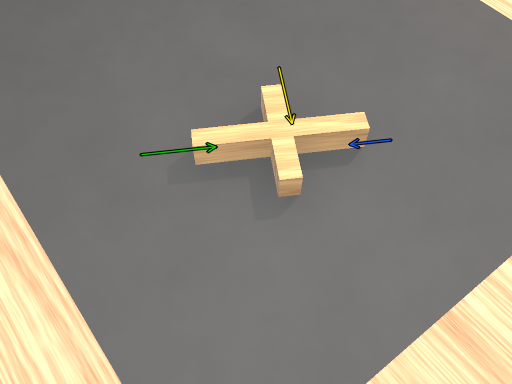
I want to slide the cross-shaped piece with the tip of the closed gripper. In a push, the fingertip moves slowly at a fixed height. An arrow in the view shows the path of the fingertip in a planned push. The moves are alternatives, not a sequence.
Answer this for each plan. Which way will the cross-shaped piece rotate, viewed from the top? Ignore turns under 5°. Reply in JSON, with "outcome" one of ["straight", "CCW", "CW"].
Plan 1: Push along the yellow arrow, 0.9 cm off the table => {"outcome": "straight"}
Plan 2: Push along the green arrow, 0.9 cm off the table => {"outcome": "straight"}
